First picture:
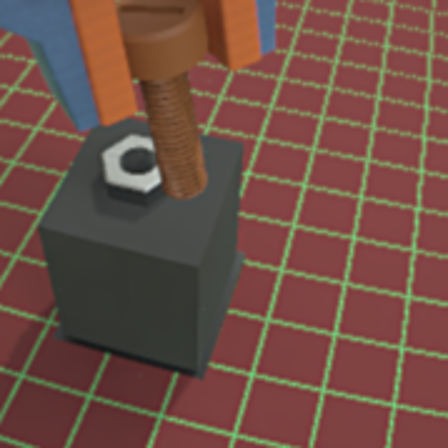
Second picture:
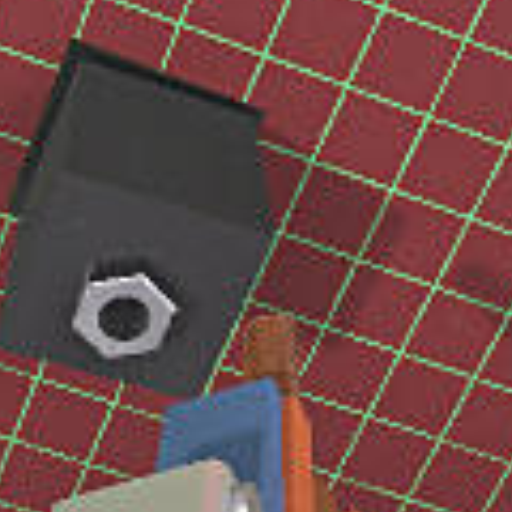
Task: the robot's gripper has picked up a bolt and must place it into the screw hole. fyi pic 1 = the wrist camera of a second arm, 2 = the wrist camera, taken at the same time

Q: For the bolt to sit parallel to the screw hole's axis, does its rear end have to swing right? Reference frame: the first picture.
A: Yes

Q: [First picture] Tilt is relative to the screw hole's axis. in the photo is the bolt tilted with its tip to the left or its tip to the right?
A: right

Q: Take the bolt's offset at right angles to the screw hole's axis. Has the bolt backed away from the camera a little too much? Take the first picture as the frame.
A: No

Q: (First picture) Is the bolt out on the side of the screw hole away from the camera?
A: No

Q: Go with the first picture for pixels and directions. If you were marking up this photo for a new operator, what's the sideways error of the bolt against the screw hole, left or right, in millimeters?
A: Right, 8 mm

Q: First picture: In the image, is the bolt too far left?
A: No

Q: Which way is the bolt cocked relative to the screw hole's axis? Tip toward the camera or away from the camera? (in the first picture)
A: Toward
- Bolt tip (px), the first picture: x=184, y=184
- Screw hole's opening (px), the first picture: x=138, y=160
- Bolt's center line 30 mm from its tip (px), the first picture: x=156, y=38
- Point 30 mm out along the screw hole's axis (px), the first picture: x=130, y=45
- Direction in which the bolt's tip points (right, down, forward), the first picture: [0.12, 0.77, 0.63]
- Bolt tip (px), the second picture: x=271, y=334
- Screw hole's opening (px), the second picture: x=124, y=318
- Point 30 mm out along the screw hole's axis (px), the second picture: x=118, y=463
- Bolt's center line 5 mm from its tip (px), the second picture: x=271, y=361
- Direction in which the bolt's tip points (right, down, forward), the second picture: [0.01, -0.47, 0.88]
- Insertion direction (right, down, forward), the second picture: [-0.09, -0.35, 0.93]
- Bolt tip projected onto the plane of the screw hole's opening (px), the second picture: x=261, y=270
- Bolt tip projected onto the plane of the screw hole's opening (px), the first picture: x=185, y=239

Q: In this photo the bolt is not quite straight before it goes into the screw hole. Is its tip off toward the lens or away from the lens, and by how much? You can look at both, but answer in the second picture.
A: Toward the lens, 7°

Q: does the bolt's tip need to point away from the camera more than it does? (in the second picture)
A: yes

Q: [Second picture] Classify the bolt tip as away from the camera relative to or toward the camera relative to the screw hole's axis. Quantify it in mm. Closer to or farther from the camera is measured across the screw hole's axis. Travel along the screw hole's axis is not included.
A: Toward, 7 mm

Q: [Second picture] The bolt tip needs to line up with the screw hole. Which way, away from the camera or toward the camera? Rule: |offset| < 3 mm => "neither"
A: Away
